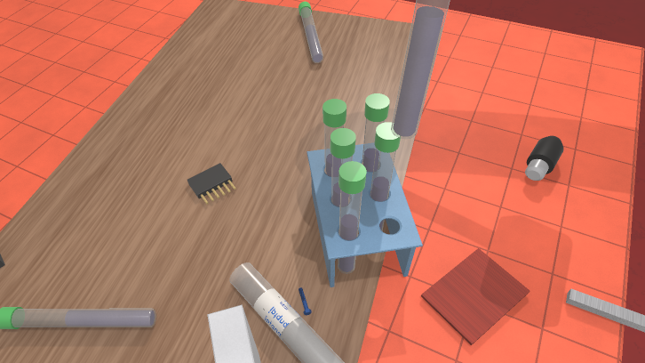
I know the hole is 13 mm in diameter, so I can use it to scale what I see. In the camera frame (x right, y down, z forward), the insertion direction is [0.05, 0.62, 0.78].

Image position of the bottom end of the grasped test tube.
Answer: (403, 131)
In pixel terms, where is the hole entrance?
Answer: (389, 225)
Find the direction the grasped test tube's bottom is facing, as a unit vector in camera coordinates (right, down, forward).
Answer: [-0.01, 0.70, 0.71]
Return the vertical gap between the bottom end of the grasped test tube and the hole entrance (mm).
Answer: 89 mm
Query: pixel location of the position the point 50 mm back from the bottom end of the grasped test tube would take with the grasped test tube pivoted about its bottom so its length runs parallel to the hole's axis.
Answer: (420, 36)
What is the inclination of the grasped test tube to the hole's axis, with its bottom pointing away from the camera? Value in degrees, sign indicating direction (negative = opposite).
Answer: -7
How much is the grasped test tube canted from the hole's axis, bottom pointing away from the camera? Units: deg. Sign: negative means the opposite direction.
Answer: -7
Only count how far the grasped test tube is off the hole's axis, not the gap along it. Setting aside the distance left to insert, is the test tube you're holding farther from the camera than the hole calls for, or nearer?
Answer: Nearer
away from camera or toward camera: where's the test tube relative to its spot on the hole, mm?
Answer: toward camera, 9 mm
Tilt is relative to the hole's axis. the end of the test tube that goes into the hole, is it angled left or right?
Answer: left
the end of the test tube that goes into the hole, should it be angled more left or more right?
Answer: right
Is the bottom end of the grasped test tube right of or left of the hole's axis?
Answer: left
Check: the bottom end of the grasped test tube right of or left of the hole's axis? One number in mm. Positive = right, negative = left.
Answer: -2
